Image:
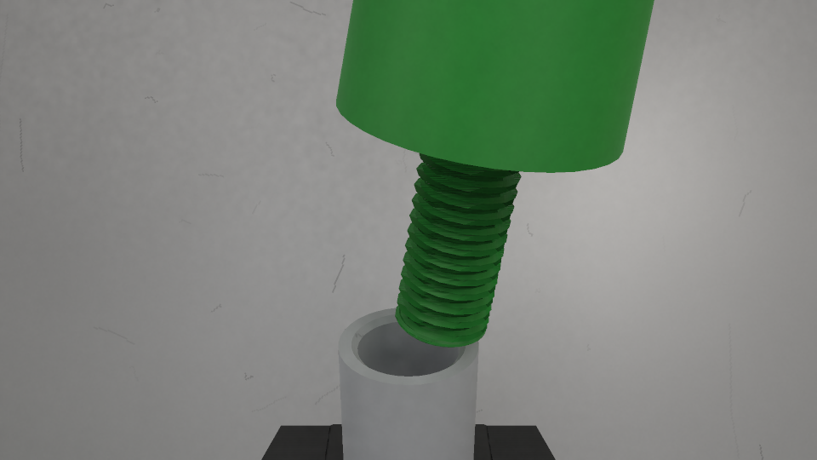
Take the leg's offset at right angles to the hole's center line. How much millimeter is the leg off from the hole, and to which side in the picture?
3 mm to the right
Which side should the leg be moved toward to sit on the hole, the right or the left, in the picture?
left
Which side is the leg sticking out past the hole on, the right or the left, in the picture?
right
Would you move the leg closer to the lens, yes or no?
No
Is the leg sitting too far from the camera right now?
No
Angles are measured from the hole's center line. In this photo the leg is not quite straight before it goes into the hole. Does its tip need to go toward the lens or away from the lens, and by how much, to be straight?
Toward the lens, 2°
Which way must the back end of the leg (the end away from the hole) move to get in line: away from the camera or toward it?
Away from the camera
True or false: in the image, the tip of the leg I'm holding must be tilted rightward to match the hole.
True
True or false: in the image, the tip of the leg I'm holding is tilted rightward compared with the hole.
False
